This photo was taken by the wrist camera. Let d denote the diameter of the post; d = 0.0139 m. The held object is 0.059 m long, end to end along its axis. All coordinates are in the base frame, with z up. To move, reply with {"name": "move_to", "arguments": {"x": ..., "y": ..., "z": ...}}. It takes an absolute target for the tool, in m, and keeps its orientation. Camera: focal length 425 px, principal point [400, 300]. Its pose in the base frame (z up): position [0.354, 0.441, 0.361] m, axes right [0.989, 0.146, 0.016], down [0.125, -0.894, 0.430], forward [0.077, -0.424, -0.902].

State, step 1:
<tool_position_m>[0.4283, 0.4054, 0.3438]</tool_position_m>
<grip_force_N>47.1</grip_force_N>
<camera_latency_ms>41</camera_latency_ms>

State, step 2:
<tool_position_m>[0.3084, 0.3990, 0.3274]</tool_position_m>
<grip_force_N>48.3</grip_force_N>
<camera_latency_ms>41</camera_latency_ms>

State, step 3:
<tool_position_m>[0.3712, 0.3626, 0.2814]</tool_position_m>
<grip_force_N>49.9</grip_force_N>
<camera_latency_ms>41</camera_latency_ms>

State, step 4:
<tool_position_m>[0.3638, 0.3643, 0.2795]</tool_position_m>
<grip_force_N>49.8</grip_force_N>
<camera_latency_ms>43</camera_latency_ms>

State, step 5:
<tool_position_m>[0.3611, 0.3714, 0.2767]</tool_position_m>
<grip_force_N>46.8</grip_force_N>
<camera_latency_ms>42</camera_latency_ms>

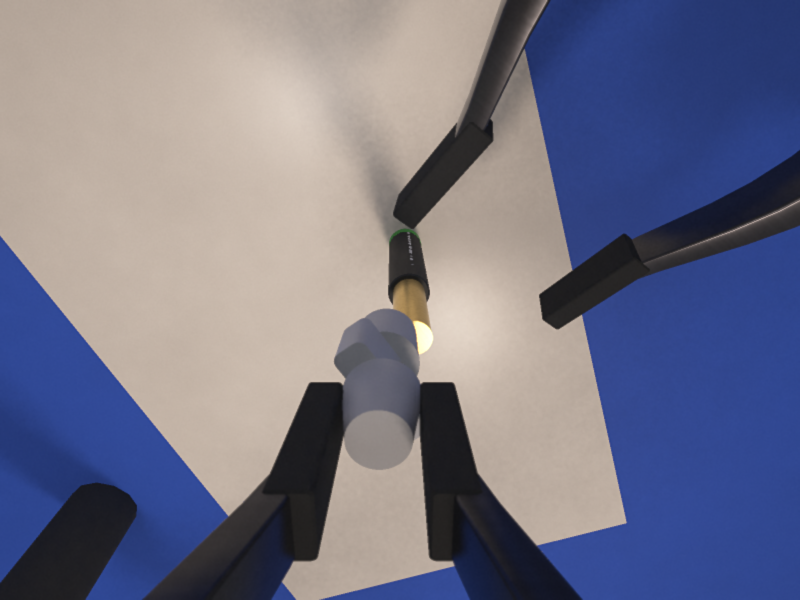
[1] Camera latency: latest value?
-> 42 ms
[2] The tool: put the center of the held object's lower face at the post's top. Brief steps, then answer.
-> Now at [0.3611, 0.3714, 0.2767]
Move by [0.0093, -0.0006, -0.0020]
x: 0.3611 + 0.0093 = 0.3704
y: 0.3714 - 0.0006 = 0.3708
z: 0.2767 - 0.0020 = 0.2747
Answer: {"name": "move_to", "arguments": {"x": 0.3704, "y": 0.3708, "z": 0.2747}}
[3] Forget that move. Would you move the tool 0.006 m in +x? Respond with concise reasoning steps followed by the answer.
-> Now at [0.3611, 0.3714, 0.2767]
Move by [0.0060, 0.0000, 0.0000]
x: 0.3611 + 0.0060 = 0.3671
y: 0.3714 + 0.0000 = 0.3714
z: 0.2767 + 0.0000 = 0.2767
Answer: {"name": "move_to", "arguments": {"x": 0.3671, "y": 0.3714, "z": 0.2767}}
